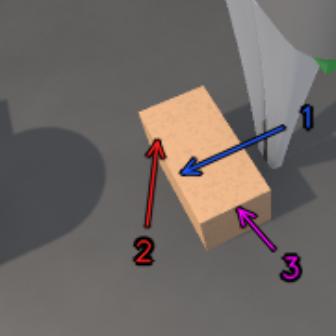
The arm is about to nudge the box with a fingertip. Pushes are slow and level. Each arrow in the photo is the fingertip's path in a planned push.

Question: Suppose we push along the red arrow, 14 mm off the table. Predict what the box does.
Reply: It slides, and turns clockwise by about 10° (seen from above).
